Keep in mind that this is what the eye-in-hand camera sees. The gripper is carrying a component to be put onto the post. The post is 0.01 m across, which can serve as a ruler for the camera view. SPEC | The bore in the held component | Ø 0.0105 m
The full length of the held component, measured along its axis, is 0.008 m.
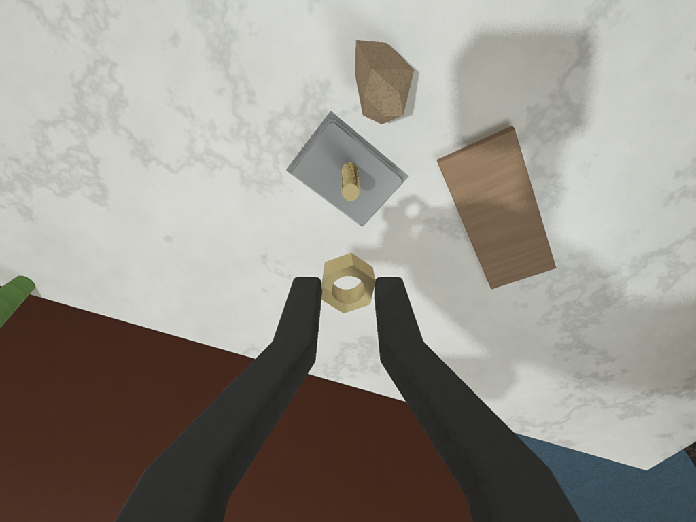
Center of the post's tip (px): [350, 192]
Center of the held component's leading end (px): [346, 276]
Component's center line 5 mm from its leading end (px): [347, 284]
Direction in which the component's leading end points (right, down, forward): [-0.06, -0.49, 0.87]
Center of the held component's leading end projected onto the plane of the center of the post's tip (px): [347, 186]

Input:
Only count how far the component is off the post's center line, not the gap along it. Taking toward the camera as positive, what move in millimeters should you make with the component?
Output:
-3.3 mm

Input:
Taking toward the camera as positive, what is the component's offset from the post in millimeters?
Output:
3.3 mm

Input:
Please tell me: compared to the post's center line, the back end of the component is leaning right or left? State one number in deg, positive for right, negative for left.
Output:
3

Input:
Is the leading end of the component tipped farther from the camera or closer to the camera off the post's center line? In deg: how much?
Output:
1 degree farther
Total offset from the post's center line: 3.7 mm
